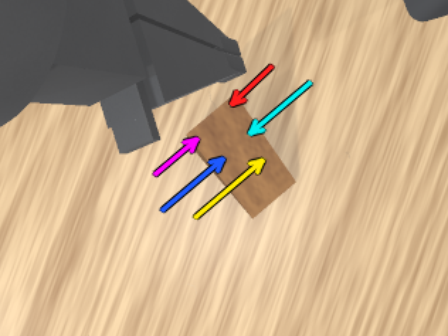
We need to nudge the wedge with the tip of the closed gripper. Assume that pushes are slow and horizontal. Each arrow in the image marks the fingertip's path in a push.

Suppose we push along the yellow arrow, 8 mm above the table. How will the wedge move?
It slides, and turns counterclockwise by about 50° (seen from above).
